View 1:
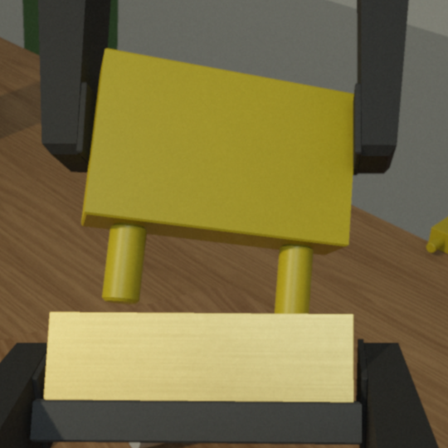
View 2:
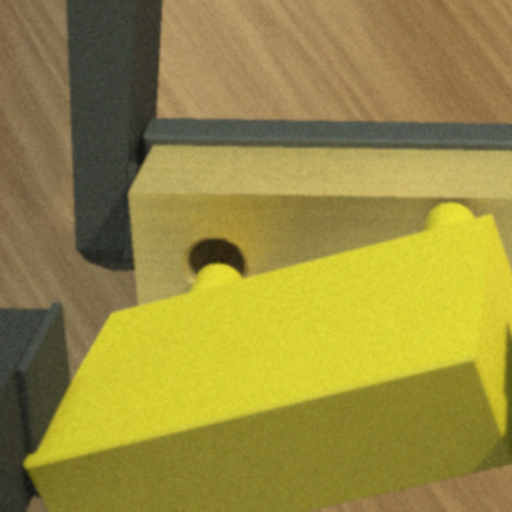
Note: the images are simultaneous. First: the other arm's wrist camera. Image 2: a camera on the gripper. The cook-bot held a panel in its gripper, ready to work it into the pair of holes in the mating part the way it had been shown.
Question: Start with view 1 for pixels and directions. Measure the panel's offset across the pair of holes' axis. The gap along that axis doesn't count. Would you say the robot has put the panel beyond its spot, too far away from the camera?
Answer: No
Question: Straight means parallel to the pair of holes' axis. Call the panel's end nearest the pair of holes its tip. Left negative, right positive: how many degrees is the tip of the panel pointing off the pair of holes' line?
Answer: -3°
